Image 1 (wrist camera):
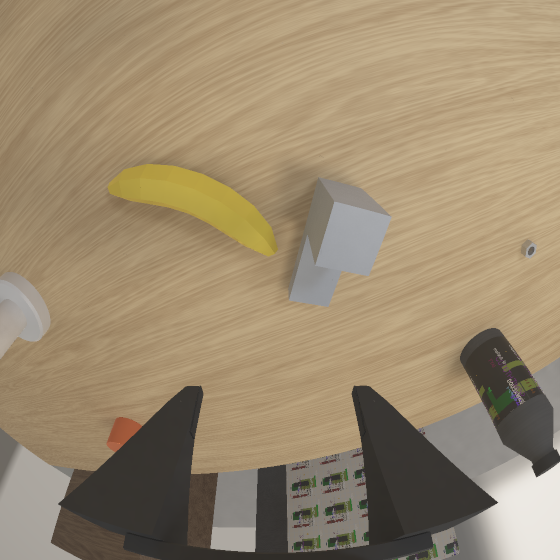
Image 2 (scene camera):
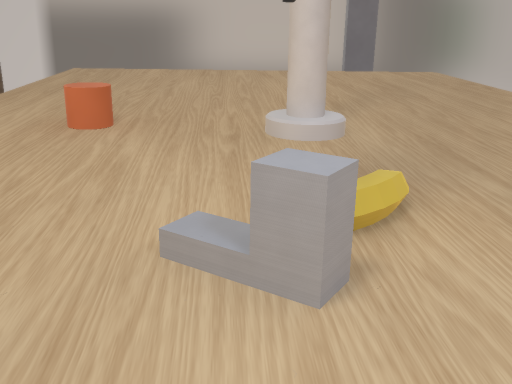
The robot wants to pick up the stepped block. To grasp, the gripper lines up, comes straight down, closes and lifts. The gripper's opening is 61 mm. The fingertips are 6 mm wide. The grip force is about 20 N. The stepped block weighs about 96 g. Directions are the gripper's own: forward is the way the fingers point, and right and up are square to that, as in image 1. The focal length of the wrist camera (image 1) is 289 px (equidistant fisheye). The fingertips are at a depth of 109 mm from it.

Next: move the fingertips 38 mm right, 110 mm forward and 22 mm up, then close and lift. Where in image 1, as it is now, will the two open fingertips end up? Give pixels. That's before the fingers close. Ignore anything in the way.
(288, 231) and (376, 233)

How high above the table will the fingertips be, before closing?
21 mm

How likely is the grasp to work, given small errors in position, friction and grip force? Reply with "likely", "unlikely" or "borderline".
likely

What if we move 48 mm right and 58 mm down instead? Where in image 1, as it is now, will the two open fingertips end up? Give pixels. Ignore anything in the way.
(310, 450) and (411, 438)

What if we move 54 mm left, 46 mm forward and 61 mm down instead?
(155, 383) and (241, 389)

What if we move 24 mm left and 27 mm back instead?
(129, 439) and (296, 453)

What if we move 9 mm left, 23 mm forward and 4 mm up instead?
(190, 343) and (324, 344)
